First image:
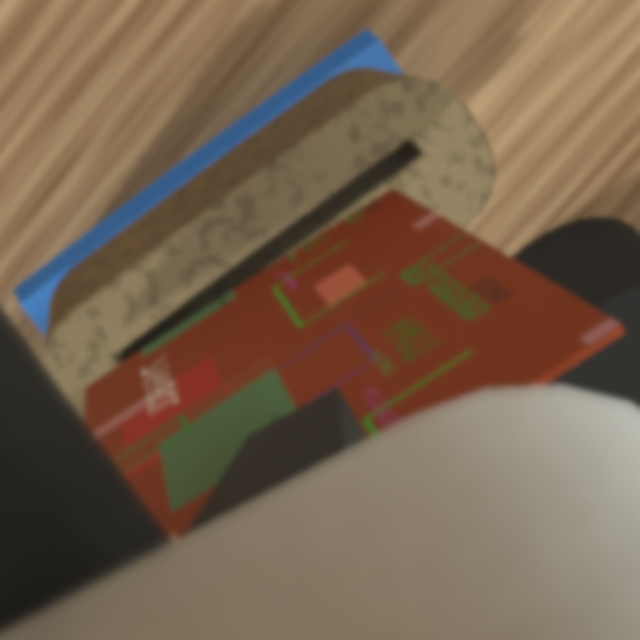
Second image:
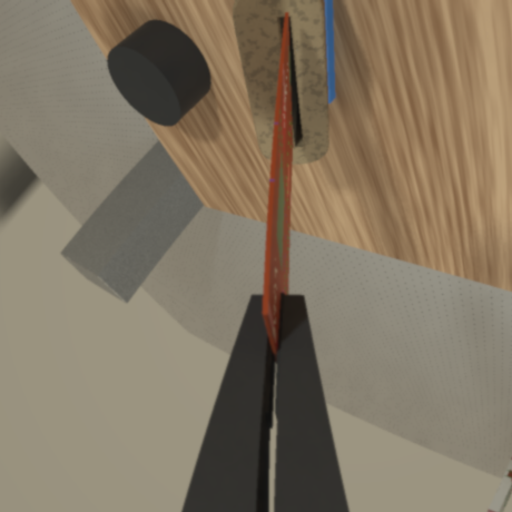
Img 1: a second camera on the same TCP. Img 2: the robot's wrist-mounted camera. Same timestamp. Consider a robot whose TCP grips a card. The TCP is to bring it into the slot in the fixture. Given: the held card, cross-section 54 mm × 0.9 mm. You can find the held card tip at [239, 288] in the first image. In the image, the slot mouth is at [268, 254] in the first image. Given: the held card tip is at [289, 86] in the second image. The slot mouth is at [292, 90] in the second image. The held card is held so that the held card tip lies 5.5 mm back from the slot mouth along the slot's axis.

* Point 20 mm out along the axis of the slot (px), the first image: [288, 281]
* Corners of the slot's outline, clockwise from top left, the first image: [113, 357], [413, 137], [424, 153], [125, 373]
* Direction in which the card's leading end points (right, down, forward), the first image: [-0.18, -0.32, 0.93]
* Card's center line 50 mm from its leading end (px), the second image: [282, 219]
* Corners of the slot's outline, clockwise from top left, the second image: [279, 18], [290, 17], [303, 148], [295, 148]
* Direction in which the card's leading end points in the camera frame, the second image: [-0.04, -0.88, 0.48]
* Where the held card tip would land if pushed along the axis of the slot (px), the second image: [290, 75]
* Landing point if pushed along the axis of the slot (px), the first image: [235, 281]

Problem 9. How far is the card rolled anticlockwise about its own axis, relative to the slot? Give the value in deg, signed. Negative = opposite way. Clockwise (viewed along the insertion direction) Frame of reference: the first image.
-3.6

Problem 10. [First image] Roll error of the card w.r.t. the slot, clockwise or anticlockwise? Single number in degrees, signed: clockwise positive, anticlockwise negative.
3.6

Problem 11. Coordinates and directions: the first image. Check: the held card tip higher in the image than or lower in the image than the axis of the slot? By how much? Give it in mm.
Lower, 3.9 mm

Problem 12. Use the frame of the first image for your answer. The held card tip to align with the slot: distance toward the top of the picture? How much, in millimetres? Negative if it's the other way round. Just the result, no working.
3.9
